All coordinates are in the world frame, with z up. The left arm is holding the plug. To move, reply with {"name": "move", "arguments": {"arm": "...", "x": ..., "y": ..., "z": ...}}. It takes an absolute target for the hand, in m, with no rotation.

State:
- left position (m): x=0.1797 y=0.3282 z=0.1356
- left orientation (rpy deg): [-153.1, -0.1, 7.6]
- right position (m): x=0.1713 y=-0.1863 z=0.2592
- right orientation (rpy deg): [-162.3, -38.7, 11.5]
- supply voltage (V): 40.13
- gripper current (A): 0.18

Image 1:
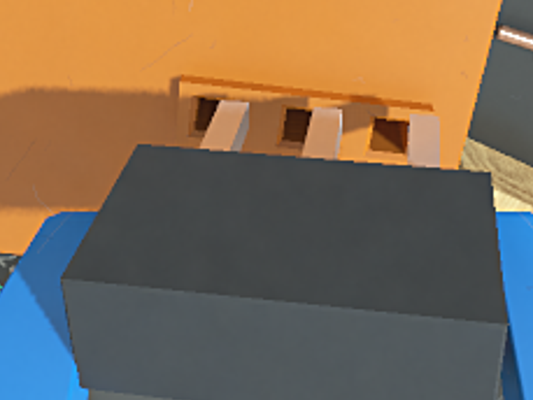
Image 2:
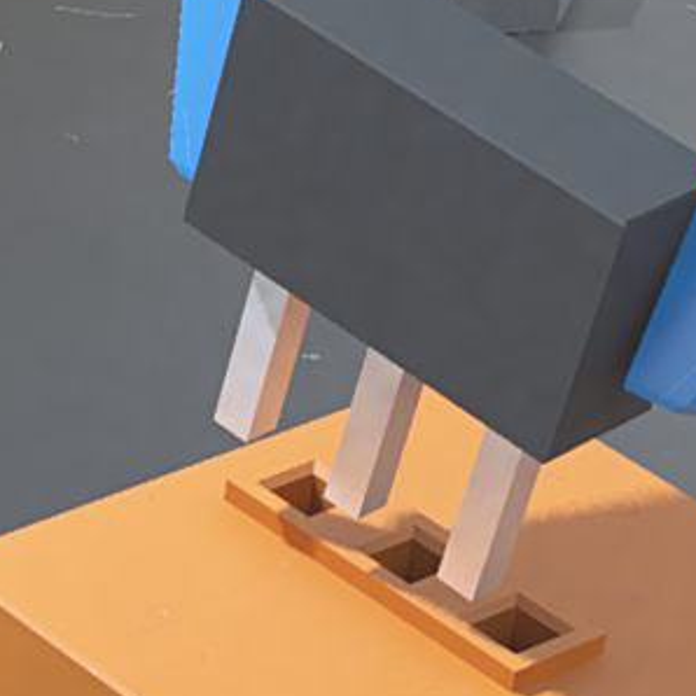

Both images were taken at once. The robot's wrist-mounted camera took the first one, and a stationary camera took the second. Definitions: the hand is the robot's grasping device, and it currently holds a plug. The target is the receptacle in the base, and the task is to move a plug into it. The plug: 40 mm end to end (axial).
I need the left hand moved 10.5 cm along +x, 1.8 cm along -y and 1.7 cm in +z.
{"name": "move", "arguments": {"arm": "left", "x": 0.2847, "y": 0.3102, "z": 0.1526}}
